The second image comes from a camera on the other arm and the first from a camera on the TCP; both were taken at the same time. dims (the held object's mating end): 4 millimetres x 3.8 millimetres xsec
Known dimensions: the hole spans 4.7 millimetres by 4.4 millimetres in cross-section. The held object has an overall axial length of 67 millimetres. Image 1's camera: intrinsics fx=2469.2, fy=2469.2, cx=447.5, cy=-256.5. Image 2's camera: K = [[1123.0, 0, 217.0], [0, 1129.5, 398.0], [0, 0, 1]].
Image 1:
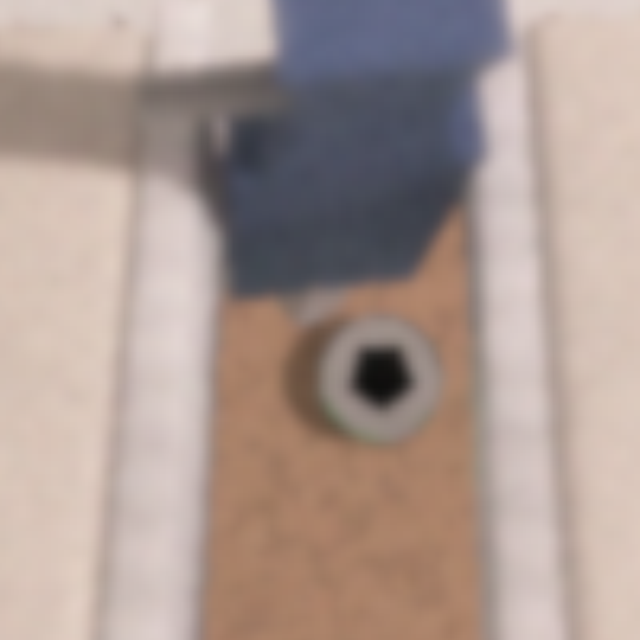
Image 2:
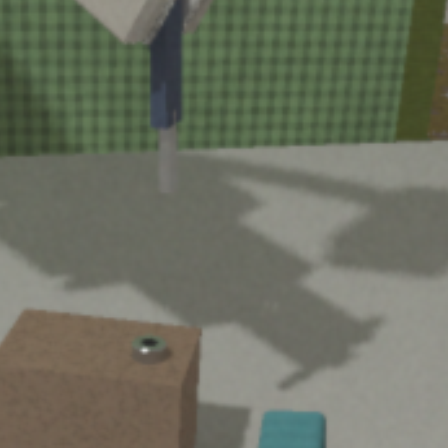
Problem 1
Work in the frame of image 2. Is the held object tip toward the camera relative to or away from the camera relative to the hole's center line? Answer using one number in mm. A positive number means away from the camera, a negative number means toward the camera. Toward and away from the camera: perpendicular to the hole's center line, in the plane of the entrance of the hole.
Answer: 5.2
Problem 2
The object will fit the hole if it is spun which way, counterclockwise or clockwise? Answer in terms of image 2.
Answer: counterclockwise
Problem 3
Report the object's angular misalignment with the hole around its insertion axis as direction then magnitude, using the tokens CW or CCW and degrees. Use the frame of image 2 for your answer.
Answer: CW 14
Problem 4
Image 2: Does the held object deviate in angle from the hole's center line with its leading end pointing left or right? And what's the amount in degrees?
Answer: right, 2°
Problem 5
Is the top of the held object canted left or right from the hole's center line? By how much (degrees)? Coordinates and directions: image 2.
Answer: left, 2°
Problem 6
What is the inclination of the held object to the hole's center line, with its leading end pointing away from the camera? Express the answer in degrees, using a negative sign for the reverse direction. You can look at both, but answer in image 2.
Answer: -1
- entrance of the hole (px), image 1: [381, 376]
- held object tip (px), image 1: [306, 289]
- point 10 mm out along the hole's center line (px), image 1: [390, 355]
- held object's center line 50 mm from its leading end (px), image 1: [357, 115]
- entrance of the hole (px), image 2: [149, 342]
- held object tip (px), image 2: [167, 190]
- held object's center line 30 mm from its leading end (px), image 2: [166, 52]
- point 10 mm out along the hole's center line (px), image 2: [150, 303]
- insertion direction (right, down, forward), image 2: [-0.06, 0.87, 0.49]
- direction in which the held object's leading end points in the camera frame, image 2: [-0.01, 0.88, 0.48]
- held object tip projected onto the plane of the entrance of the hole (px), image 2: [162, 332]
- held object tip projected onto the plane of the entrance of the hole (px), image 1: [290, 377]
